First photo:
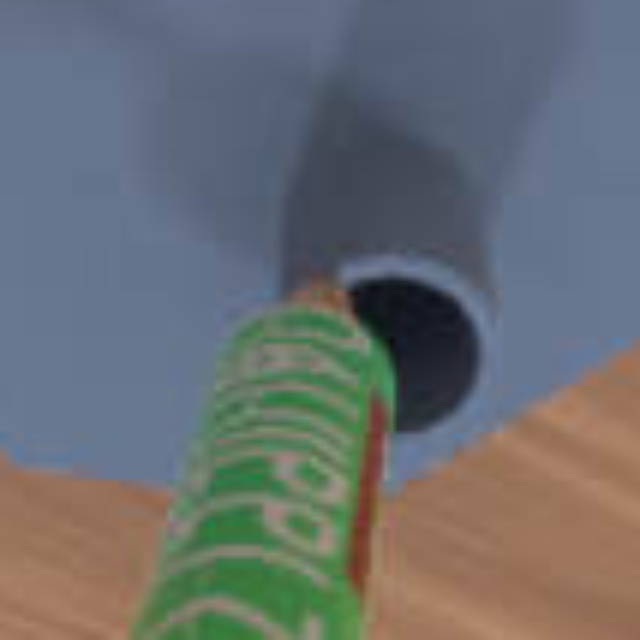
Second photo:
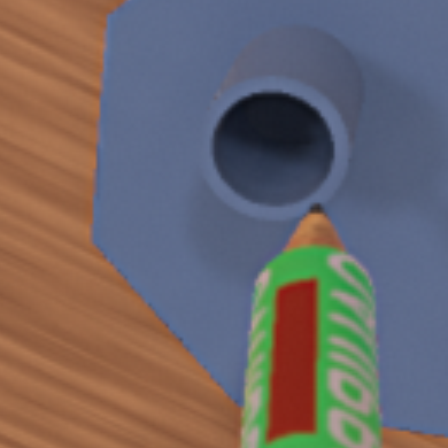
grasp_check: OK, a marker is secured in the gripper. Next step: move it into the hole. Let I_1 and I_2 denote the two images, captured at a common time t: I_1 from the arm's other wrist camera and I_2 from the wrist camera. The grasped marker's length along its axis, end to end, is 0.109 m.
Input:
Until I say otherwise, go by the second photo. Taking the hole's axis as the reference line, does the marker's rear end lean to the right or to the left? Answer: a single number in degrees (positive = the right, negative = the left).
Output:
6

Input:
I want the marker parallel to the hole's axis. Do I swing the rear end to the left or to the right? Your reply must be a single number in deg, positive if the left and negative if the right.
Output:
6

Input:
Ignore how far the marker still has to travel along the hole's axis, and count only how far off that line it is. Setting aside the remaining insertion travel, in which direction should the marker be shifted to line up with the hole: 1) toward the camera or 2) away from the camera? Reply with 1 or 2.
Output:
1

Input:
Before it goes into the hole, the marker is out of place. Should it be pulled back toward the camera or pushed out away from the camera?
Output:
Pulled back

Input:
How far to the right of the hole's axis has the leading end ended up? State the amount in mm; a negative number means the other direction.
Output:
7.1

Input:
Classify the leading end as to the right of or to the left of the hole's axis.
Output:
Right

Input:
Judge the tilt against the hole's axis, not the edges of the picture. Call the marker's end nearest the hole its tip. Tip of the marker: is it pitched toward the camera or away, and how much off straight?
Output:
Toward, 3°

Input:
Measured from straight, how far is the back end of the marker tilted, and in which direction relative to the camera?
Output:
3°, away from the camera

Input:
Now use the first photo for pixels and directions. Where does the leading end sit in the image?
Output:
(328, 277)

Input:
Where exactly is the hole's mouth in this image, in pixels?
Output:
(390, 358)

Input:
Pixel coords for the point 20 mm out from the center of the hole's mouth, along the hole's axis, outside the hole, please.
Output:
(397, 484)

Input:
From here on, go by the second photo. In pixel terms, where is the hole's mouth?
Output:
(272, 149)

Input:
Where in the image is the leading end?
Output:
(316, 207)

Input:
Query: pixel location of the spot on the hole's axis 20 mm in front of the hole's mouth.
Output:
(249, 210)

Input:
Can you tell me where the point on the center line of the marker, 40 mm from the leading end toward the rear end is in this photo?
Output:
(312, 389)

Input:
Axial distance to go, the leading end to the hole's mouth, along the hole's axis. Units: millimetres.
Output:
0.2 mm

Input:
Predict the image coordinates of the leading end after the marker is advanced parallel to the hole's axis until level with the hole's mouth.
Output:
(316, 206)

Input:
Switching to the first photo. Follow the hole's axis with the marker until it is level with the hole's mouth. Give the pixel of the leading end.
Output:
(328, 276)
